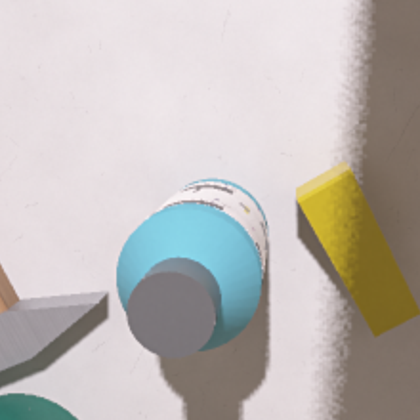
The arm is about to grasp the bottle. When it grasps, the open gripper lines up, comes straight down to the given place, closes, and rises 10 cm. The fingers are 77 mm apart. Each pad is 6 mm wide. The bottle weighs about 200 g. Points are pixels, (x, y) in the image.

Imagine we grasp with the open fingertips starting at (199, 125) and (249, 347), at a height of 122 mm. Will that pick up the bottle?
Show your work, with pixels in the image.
Way in: clear.
The fingers overlap it by 4 mm from their tips.
They only catch its edge, so the first finger pushes it aside.
Answer: No
